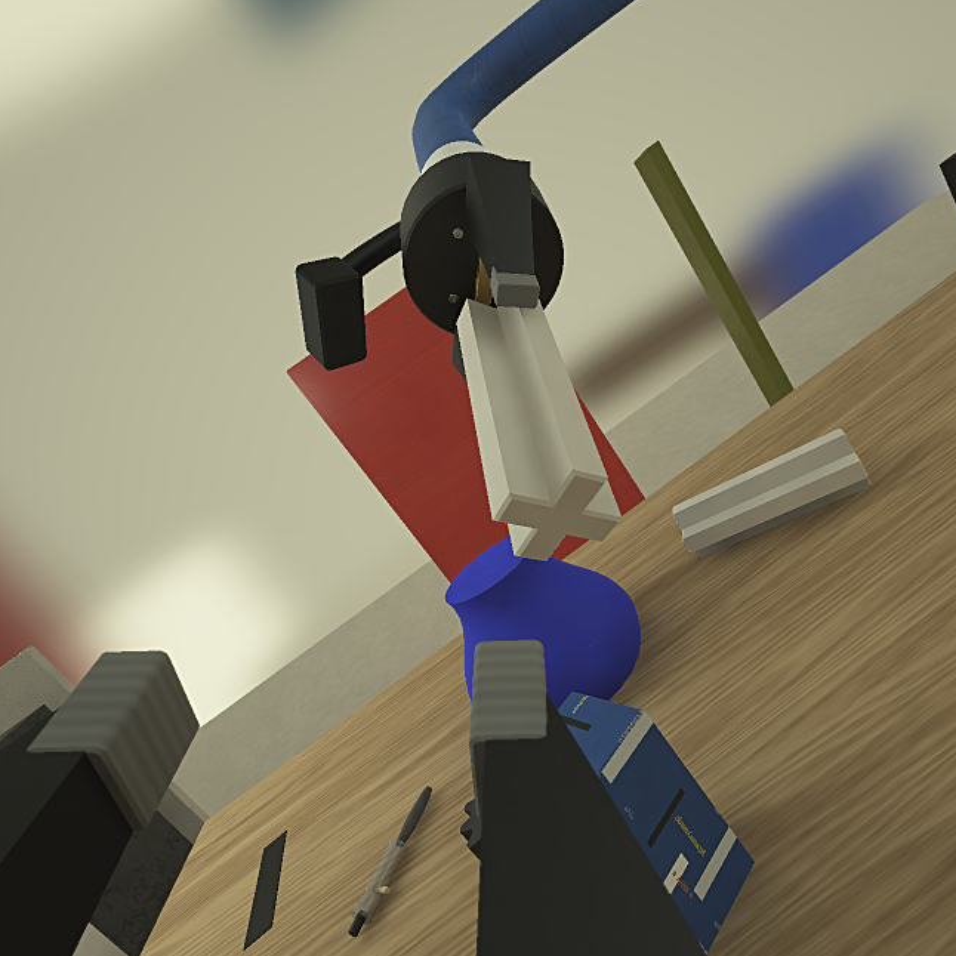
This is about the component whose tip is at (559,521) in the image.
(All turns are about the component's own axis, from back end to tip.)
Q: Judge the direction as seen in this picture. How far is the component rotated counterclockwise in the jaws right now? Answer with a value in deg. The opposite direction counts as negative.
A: -17
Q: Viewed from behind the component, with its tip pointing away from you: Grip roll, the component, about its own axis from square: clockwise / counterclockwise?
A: Counterclockwise
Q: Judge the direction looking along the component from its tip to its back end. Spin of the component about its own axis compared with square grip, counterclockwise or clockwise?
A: Clockwise
